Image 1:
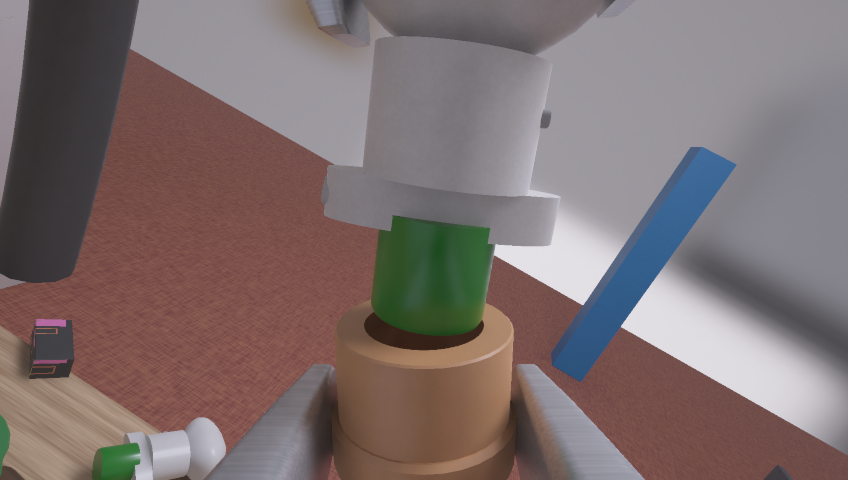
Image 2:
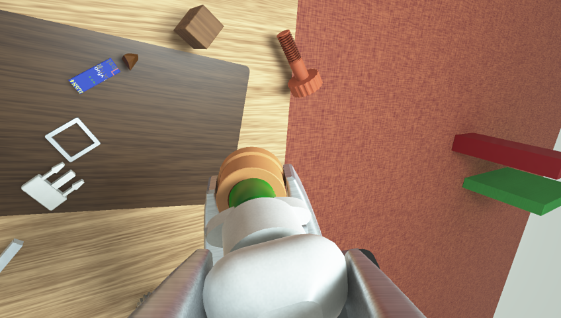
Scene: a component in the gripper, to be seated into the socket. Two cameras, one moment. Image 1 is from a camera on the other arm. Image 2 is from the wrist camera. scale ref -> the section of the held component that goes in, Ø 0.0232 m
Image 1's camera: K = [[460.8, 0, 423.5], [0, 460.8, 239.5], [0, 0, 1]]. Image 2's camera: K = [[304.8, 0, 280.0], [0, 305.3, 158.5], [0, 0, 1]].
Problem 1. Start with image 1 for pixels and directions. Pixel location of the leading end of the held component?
(426, 311)

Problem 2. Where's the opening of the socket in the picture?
(424, 322)

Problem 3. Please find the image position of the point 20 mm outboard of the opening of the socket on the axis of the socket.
(424, 226)

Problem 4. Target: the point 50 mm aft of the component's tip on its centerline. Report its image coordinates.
(463, 55)

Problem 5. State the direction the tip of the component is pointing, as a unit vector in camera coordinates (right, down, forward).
[-0.13, 0.96, 0.24]

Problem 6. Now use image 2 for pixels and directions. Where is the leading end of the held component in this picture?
(251, 198)

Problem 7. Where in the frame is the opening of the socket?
(251, 200)

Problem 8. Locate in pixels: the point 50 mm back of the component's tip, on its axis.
(270, 261)

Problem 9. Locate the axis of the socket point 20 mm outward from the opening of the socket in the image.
(251, 221)

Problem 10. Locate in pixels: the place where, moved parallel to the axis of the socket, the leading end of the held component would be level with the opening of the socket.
(252, 197)

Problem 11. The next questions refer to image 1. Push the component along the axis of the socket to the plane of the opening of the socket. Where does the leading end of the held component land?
(426, 318)

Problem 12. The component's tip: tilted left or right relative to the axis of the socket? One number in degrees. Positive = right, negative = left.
-8

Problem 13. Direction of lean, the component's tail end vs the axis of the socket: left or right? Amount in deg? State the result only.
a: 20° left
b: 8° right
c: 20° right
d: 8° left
b

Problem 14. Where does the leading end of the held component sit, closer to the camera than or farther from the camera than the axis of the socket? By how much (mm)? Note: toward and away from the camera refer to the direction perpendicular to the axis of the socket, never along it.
Farther, 2 mm

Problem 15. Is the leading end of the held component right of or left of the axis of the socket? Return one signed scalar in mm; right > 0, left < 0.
0

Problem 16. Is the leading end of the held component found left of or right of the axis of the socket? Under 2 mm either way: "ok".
ok
